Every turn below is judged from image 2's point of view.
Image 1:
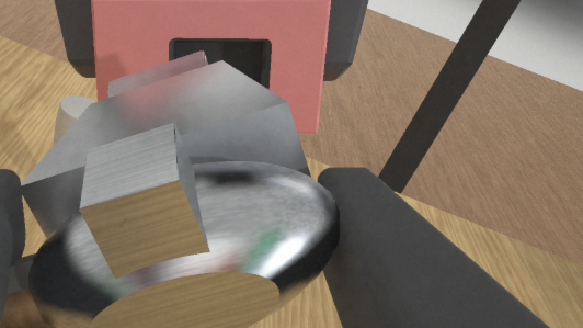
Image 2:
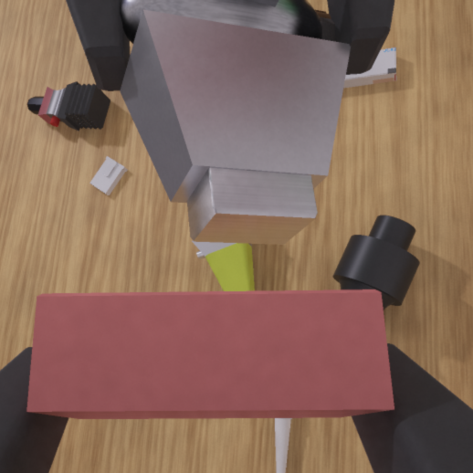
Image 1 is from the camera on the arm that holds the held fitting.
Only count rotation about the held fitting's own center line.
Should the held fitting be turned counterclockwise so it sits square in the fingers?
yes
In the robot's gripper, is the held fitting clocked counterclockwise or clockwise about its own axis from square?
clockwise
